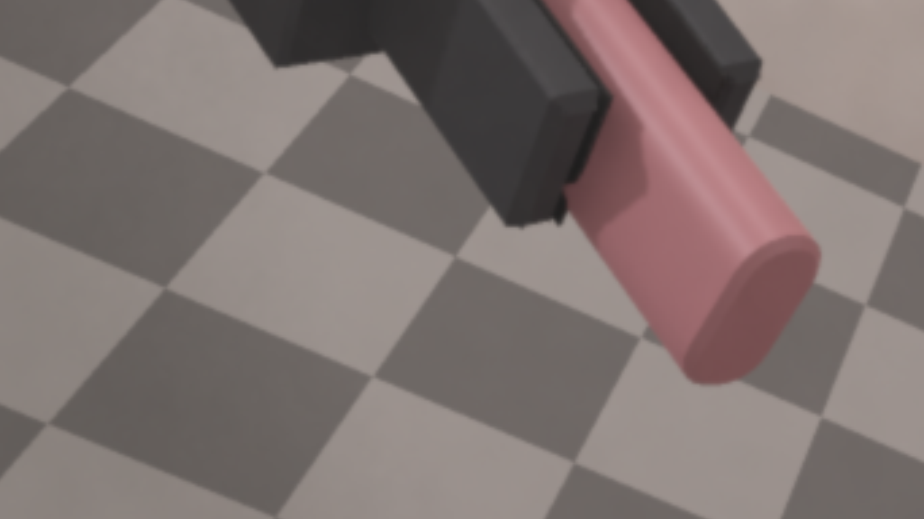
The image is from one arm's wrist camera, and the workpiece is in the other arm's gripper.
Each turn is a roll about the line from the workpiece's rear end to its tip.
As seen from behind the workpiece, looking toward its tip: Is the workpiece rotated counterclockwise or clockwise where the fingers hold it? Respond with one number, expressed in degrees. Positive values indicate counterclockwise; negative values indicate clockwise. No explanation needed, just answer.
14.9
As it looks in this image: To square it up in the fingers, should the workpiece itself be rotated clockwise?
no
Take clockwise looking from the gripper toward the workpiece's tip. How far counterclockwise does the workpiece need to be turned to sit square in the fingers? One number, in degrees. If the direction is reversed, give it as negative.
-14.9
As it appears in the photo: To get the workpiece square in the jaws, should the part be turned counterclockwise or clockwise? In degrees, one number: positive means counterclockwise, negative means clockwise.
14.9
